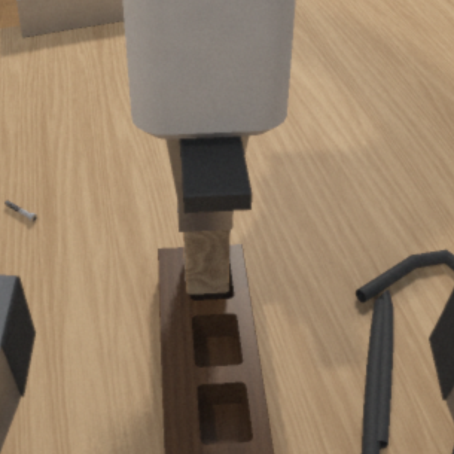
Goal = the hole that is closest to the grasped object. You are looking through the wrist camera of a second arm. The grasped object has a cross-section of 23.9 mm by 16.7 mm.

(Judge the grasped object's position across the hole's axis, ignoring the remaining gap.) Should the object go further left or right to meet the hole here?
right
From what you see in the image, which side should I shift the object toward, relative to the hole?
The right
